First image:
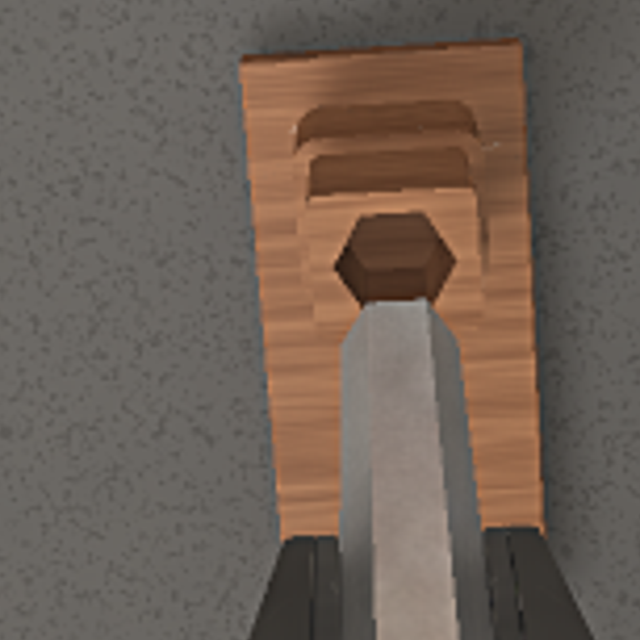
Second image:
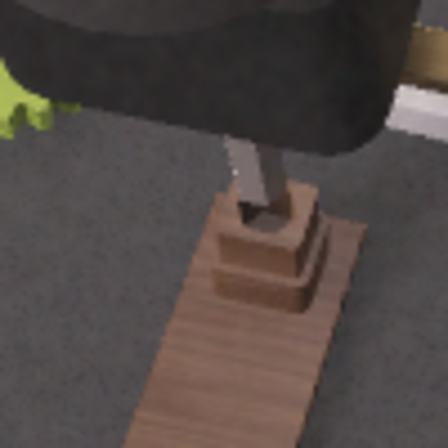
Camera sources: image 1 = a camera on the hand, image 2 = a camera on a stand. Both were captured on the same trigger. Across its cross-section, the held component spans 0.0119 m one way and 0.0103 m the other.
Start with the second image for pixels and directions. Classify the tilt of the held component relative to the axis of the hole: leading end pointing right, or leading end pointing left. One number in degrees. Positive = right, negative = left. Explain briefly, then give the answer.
Leading end at (261, 183)
10 mm back along its center line: (257, 162)
If it were straight, that would be at (259, 155)
The difference has a component of 3.0 px left
At about 4.84 px/mm, that's 3.0 / 4.84 = 0.6 mm
Its back end leans asin(0.6 / 10) = 3° that way, so its leading end points right
Answer: 3
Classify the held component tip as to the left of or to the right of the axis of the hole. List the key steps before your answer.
Leading end at (261, 183), hole at (267, 209)
Gap along the axis ≈ 12.2 mm
Pushed straight in, it lands at (264, 216)
Its miss has a component of 3.8 px left
Scale that way ≈ 4.65 px/mm
Offset = 3.8 / 4.65 = 0.8 mm
Answer: Left
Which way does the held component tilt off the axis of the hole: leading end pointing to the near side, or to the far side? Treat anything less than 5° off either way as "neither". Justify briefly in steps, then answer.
If it were straight, the held component would be seen about 36° from end-on
It's seen about 27° from end-on
Its back end leans 36 - 27 = 9° to the near side, so its leading end points to the far side
Answer: Far side
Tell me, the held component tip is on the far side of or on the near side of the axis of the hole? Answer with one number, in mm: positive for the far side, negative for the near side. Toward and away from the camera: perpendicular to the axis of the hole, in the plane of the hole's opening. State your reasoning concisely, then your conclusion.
The second image: leading end at (261, 183), hole at (267, 209)
The first image: leading end at (398, 338), hole at (395, 264)
Let g be the gap along the axis, d the offset away from the second image's camera, and s the offset to the right in the second image
s ≈ -0.8 mm
In the second image it looks 5.5 mm out along the axis: 0.57 g + 0.82 d = 5.5
In the first image it looks 7.2 mm out along the axis: 0.45 g - 0.84 d - 0.3 s = 7.2
Solving: g = 12.2 mm, d = -1.8 mm
Answer: -1.8
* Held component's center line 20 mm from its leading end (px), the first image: (408, 494)
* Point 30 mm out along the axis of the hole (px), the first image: (406, 424)
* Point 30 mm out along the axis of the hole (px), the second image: (261, 125)
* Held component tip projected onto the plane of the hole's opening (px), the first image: (394, 280)
